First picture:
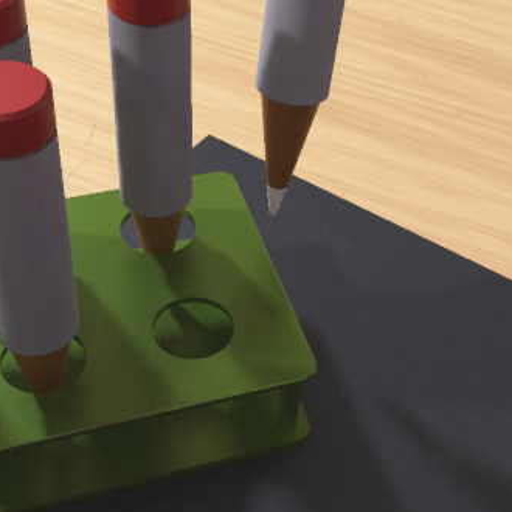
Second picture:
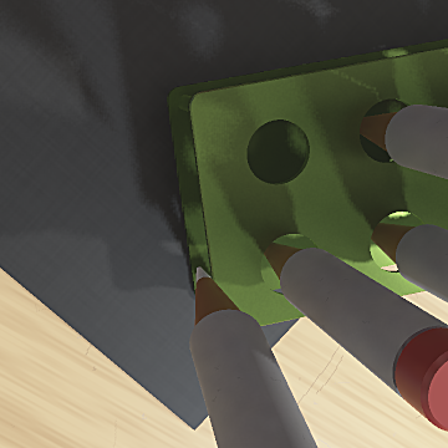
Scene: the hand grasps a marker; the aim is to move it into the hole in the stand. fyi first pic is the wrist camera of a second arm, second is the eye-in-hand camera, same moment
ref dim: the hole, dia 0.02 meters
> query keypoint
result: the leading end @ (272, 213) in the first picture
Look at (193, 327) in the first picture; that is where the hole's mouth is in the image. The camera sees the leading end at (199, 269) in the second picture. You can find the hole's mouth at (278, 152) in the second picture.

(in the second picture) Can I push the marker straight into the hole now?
No. Swing the marker's tail end 7° right and 10° toward the top of the picture, pivoting on its leading end. Shift the marker 24.5 mm right and 35.0 mm toward the top of the picture. Then push it straight in.
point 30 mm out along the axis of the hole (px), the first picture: (192, 239)
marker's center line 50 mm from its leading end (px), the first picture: (299, 40)
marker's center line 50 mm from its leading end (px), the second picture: (238, 374)
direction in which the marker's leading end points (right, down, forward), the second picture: [0.00, -0.32, 0.95]
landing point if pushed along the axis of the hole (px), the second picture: (196, 266)
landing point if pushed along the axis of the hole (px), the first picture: (272, 221)
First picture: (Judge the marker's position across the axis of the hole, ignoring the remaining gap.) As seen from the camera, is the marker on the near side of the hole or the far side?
far
